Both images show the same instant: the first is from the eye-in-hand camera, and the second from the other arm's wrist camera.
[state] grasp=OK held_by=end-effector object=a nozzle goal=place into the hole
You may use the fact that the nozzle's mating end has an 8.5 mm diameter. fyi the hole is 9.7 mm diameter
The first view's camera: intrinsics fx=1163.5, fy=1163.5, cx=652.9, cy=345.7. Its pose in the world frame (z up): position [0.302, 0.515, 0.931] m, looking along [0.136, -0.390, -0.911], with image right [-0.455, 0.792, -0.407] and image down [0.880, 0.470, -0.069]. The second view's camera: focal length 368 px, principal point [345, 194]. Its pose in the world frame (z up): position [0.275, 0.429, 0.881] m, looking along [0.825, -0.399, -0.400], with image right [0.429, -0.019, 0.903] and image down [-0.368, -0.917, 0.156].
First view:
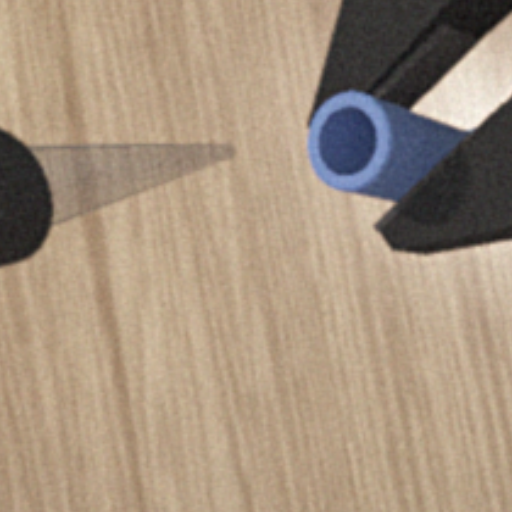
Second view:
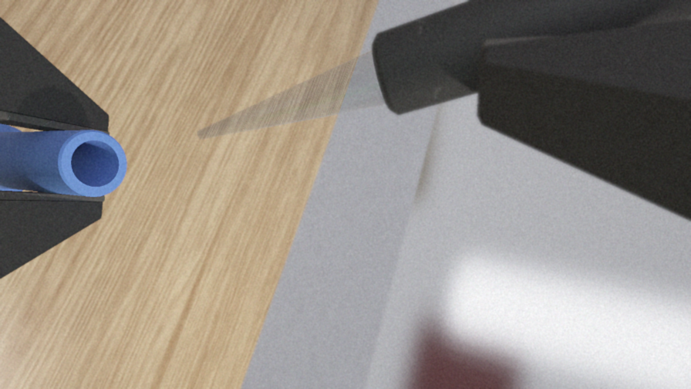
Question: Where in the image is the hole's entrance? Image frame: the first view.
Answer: [347, 141]
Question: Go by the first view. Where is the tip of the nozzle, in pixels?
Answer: [229, 150]
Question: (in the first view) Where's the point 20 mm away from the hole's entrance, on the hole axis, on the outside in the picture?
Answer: [251, 114]
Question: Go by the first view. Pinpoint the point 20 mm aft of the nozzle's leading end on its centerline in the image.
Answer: [112, 172]
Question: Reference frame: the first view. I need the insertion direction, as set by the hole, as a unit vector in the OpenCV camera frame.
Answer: [0.34, 0.00, 0.94]
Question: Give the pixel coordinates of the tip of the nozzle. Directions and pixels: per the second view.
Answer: [200, 134]
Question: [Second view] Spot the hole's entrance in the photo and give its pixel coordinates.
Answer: [96, 163]
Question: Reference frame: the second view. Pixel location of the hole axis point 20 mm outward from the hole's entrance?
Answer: [163, 166]
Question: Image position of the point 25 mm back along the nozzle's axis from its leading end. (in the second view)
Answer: [325, 95]
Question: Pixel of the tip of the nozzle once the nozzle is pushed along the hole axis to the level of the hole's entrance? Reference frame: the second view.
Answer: [105, 136]
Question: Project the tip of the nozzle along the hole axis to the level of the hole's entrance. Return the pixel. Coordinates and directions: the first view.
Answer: [362, 181]
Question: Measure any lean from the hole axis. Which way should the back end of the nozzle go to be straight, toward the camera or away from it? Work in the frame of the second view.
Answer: Toward the camera, by 8°.
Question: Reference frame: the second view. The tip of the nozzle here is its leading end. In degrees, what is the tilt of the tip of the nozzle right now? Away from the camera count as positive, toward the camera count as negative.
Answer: -8°
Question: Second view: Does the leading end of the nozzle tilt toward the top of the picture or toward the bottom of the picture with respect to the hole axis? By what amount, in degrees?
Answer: down, 14°
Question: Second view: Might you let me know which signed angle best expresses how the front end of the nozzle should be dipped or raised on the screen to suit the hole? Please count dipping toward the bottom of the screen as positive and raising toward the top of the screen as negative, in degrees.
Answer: -14°
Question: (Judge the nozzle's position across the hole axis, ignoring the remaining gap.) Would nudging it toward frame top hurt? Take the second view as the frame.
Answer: Yes
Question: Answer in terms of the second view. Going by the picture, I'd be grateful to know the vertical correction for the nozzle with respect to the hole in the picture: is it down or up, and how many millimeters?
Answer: Down, 5.8 mm
